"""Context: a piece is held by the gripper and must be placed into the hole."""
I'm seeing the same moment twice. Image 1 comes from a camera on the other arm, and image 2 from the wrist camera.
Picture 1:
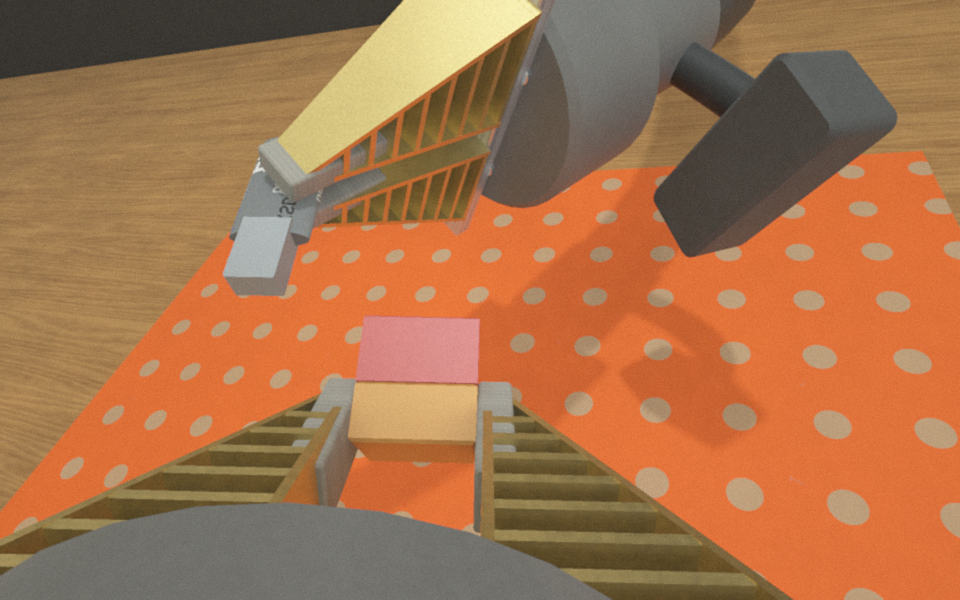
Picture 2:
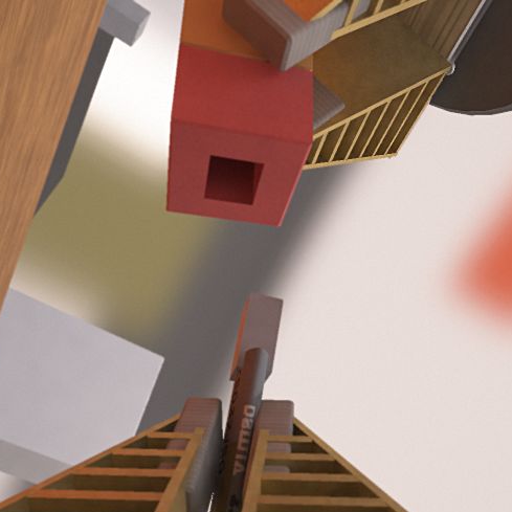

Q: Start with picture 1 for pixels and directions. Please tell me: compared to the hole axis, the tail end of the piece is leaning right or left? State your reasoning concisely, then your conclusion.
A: Tip at [253, 286]
20 mm back along its center line: [278, 210]
If it were straight, that would be at [274, 202]
The difference has a component of 3.7 px right
At about 5.02 px/mm, that's 3.7 / 5.02 = 0.7 mm
Its tail end leans asin(0.7 / 20) = 2° that way, so its tip points left
So: right

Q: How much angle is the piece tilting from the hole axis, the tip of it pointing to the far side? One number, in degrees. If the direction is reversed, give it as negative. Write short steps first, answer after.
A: Tip at [253, 286]
20 mm back along its center line: [278, 210]
If it were straight, that would be at [274, 202]
The difference has a component of 6.6 px to the far side
At about 2.7 px/mm, that's 6.6 / 2.7 = 2.4 mm
Its tail end leans asin(2.4 / 20) = 7° that way, so its tip points to the near side
So: -7

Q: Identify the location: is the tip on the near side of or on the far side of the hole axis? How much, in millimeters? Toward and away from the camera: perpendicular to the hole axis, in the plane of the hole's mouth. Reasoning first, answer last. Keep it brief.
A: Picture 1: tip at [253, 286], hole at [426, 335]
Picture 2: tip at [262, 305], hole at [232, 181]
Let g be the gap along the axis, d the offset away from picture 1's camera, and s the offset to the right in picture 1
s ≈ -34.5 mm
In picture 1 it looks 7.1 mm out along the axis: 0.92 g - 0.38 d - 0.06 s = 7.1
In picture 2 it looks 7.4 mm across the axis (right is positive): -0.98 d - 0.19 s = 7.4
Solving: g = 5.1 mm, d = -0.9 mm
So: 0.9 mm to the near side

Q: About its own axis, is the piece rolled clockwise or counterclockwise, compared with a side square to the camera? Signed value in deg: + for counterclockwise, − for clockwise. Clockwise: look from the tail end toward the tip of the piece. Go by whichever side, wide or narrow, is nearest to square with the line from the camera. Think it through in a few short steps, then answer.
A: Across its tip, its midline runs from [229, 286] to [277, 287]
Square to the camera, that would run from [228, 279] to [278, 293]
So it's rolled about 28° clockwise
So: -28

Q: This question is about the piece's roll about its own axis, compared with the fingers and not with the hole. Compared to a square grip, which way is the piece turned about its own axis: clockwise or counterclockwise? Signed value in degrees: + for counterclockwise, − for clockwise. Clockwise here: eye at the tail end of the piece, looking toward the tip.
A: -14

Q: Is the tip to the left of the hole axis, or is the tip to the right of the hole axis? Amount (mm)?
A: 34.5 mm left

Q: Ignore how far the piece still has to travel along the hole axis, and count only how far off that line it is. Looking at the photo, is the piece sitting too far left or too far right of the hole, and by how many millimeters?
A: Too far left, 34.5 mm
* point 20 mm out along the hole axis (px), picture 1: [432, 252]
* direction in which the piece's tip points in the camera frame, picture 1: [-0.02, 0.83, -0.56]
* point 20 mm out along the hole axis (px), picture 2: [224, 305]
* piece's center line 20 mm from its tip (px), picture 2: [245, 401]
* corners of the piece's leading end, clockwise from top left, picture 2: [251, 292], [282, 299], [273, 317], [243, 310]
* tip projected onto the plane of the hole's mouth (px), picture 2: [263, 282]
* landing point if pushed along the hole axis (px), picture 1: [248, 309]

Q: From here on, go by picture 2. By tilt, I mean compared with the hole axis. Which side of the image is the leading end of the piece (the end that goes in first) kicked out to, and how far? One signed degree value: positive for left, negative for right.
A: -7°
